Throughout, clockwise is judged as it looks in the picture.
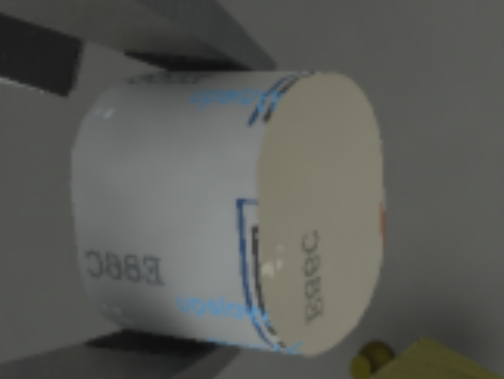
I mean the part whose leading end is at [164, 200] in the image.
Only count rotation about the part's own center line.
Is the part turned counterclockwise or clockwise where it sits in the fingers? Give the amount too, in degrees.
Counterclockwise, 13 deg
